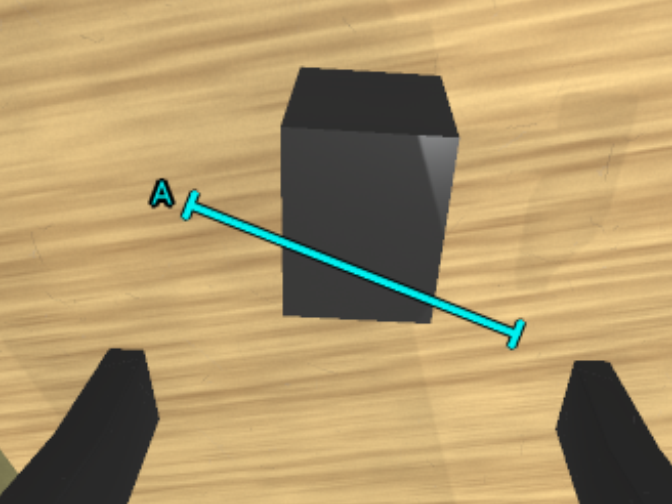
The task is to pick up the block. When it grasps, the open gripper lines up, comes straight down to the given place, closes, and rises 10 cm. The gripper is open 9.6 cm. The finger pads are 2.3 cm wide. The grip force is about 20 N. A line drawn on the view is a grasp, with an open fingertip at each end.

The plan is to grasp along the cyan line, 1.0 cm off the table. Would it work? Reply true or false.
false
